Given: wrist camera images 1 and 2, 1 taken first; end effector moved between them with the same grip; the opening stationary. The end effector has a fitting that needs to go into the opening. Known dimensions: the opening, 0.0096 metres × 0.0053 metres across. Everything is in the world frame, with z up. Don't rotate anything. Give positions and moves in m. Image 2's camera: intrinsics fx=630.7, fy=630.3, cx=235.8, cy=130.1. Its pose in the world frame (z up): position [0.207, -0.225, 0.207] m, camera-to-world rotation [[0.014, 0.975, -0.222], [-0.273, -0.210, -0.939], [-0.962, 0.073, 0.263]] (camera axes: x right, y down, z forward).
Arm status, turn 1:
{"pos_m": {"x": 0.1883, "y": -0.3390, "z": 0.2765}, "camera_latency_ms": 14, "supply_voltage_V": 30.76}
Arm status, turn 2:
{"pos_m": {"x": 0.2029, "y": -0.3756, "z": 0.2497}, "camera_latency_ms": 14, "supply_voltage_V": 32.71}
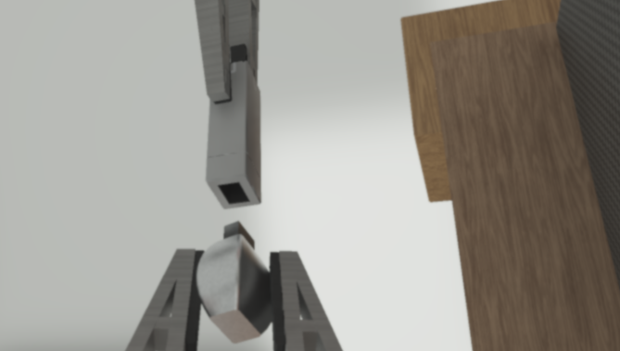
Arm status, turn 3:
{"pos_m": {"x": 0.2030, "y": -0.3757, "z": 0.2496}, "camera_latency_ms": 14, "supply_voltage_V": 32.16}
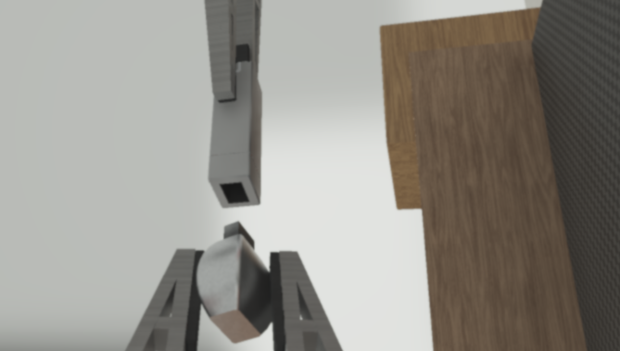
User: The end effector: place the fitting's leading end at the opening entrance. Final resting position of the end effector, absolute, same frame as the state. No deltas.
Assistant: {"x": 0.1925, "y": -0.3796, "z": 0.2518}
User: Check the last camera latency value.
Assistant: 14 ms
